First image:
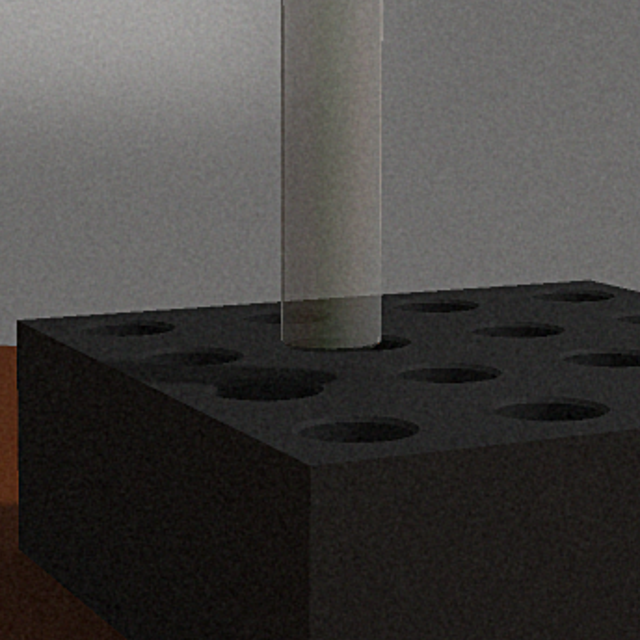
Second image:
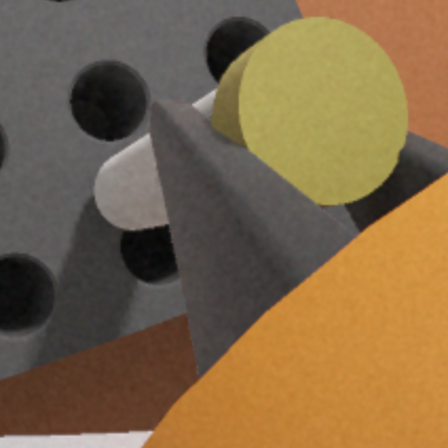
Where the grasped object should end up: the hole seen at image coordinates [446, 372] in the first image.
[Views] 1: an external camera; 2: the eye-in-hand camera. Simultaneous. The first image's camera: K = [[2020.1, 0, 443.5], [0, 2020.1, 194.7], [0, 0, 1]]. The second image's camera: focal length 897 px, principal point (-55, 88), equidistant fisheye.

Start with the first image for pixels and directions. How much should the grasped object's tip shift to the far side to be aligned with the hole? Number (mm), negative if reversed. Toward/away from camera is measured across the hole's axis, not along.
7.4
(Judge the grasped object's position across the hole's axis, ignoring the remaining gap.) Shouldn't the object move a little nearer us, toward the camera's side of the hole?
No
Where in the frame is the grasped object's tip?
(330, 344)
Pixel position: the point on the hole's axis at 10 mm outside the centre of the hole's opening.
(446, 323)
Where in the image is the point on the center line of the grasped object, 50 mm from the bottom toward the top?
(331, 89)
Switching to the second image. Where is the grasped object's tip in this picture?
(132, 190)
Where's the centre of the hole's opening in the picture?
(109, 101)
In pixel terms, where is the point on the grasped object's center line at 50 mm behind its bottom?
(185, 169)
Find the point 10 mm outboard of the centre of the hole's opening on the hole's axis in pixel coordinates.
(116, 94)
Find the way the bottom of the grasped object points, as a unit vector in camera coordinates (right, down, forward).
[0.00, 0.19, 0.98]
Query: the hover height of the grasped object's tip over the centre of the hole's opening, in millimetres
6.8 mm
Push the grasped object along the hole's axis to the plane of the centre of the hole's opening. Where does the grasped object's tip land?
(126, 193)
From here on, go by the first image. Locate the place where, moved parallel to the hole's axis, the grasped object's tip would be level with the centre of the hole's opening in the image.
(330, 378)
